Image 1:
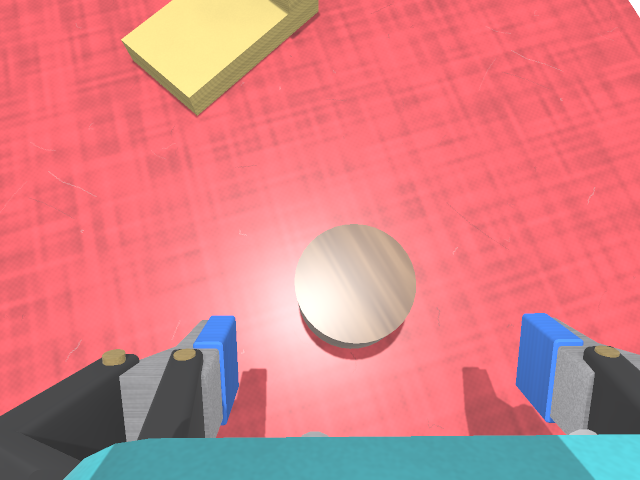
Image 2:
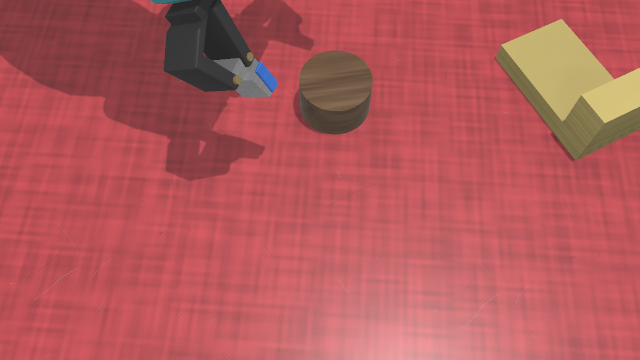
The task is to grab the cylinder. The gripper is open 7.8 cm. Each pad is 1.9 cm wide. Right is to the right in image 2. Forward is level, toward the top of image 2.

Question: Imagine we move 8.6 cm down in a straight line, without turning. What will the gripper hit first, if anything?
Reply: The table
